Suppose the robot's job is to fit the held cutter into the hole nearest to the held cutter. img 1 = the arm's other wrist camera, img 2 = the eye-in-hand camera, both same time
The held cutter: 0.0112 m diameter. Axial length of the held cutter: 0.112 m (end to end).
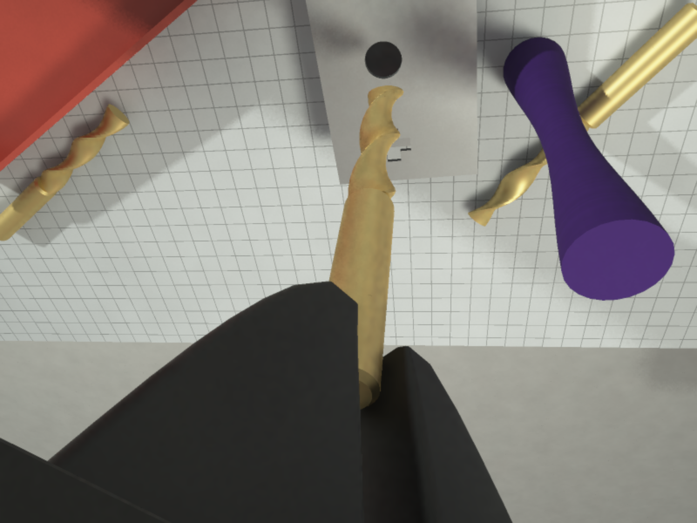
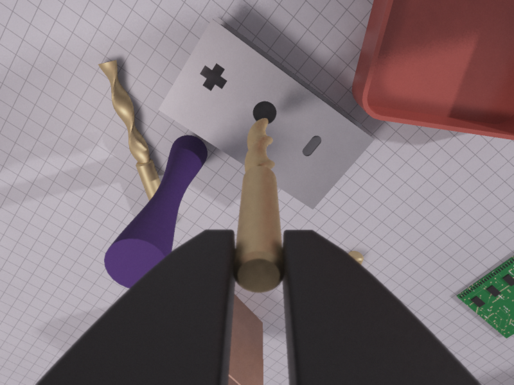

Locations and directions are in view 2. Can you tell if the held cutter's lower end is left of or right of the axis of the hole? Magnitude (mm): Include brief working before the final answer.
Leading end at (260, 127), hole at (264, 113)
Gap along the axis ≈ 24.9 mm
Pushed straight in, it lands at (260, 114)
Its miss has a component of 4.6 px left
Scale that way ≈ 1.87 px/mm
Offset = 4.6 / 1.87 = 2.5 mm
Final answer: 2.5 mm left

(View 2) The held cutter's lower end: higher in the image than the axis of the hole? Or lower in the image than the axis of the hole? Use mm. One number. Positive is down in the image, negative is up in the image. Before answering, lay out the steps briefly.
Leading end at (260, 127), hole at (264, 113)
Gap along the axis ≈ 24.9 mm
Pushed straight in, it lands at (260, 114)
Its miss has a component of 1.2 px down in the image
Scale that way ≈ 1.85 px/mm
Offset = 1.2 / 1.85 = 0.6 mm
Final answer: 0.6

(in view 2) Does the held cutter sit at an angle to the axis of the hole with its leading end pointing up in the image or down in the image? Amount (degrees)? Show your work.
Leading end at (260, 127)
50 mm back along its center line: (259, 167)
If it were straight, that would be at (260, 168)
The difference has a component of 1.2 px up in the image
At about 2.58 px/mm, that's 1.2 / 2.58 = 0.5 mm
Its rear end leans asin(0.5 / 50) = 1° that way, so its leading end points down in the image
Final answer: 1 degree down
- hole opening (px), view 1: (383, 60)
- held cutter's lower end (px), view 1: (385, 93)
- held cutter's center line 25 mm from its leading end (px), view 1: (380, 131)
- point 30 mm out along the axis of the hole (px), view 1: (377, 95)
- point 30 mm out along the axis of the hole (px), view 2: (265, 129)
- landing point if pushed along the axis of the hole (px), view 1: (389, 64)
